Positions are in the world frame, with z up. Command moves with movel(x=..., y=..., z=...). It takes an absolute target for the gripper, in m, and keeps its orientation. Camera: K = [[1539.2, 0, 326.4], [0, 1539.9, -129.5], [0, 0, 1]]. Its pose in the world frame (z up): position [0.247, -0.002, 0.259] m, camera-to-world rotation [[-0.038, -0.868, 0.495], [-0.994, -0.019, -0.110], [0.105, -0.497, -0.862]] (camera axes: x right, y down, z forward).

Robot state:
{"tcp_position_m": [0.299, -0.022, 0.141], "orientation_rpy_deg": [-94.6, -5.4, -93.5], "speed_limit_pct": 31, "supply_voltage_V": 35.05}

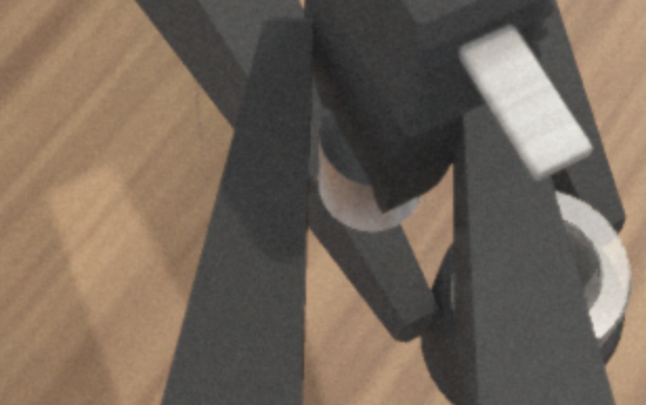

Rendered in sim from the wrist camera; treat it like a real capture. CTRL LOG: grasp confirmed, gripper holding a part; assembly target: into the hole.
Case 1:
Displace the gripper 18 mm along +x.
movel(x=0.317, y=-0.022, z=0.141)
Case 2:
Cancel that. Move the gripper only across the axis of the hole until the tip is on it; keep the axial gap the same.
movel(x=0.296, y=-0.042, z=0.142)
